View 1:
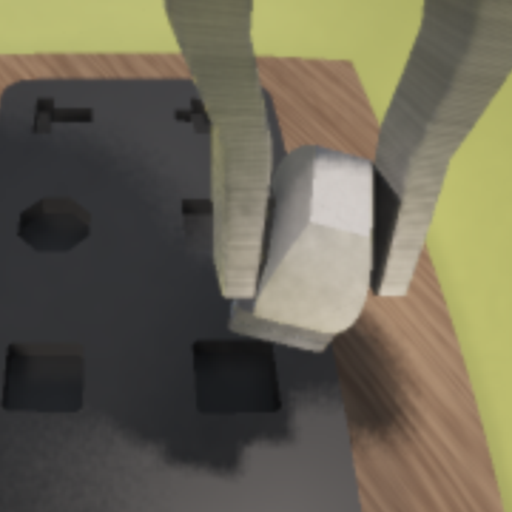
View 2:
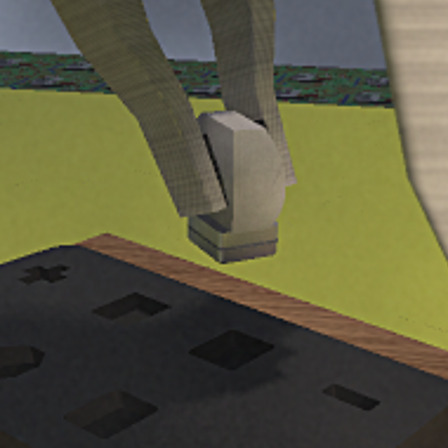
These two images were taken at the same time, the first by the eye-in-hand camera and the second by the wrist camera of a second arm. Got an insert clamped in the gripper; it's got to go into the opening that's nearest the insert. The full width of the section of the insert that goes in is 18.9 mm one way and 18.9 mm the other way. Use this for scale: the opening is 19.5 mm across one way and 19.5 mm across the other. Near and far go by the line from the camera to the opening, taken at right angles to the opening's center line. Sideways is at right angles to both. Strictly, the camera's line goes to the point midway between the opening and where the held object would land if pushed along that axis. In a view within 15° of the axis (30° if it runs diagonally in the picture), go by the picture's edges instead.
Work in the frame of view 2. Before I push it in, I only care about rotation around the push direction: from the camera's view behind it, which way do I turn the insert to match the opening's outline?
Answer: Counterclockwise
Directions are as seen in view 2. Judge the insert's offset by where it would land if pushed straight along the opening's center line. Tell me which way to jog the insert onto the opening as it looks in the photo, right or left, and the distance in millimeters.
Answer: Left, 4 millimeters
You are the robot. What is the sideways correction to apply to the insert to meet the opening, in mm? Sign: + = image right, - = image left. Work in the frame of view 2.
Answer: -4 mm
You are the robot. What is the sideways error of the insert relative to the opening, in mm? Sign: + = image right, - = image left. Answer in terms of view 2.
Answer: +4 mm
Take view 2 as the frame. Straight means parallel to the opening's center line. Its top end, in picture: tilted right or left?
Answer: right
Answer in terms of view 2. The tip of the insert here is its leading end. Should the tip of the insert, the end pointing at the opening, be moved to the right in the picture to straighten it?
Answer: Yes
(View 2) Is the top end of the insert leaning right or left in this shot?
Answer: Right.
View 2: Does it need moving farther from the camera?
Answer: No.
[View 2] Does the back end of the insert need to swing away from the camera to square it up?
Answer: Yes
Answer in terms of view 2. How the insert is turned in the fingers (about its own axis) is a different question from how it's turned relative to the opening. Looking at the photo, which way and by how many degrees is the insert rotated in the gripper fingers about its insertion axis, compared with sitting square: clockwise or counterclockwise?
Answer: clockwise, 14°
